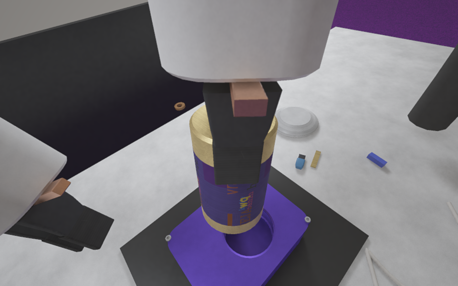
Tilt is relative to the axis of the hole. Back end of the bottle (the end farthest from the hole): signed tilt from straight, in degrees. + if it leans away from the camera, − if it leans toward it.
8°

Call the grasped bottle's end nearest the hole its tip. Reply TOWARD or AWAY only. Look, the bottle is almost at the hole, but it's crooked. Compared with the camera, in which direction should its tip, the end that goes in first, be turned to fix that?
AWAY

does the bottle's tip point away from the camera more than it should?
no

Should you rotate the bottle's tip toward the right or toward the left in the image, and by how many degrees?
Toward the right, 6°

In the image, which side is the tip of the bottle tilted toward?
Left

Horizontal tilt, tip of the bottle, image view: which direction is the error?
Left

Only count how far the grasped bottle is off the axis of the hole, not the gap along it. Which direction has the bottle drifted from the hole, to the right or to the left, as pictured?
It has drifted to the left.
